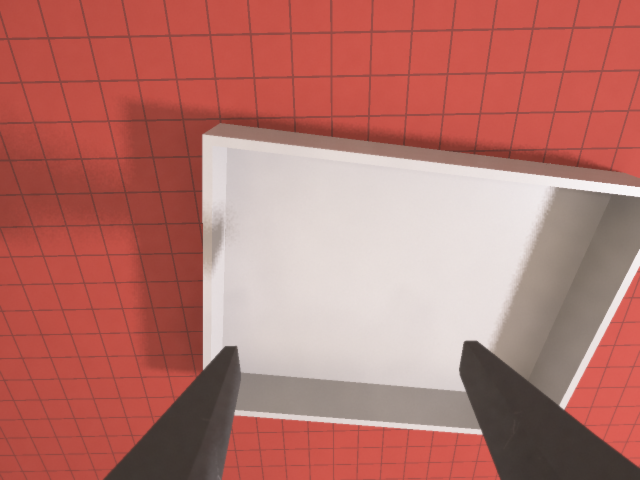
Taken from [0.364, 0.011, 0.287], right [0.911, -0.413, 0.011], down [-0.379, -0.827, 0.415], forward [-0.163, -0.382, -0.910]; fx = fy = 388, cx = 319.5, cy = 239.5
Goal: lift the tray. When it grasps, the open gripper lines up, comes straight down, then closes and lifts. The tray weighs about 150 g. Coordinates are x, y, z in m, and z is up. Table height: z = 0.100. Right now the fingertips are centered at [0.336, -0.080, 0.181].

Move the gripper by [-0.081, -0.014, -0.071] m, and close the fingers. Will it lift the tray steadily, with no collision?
Yes
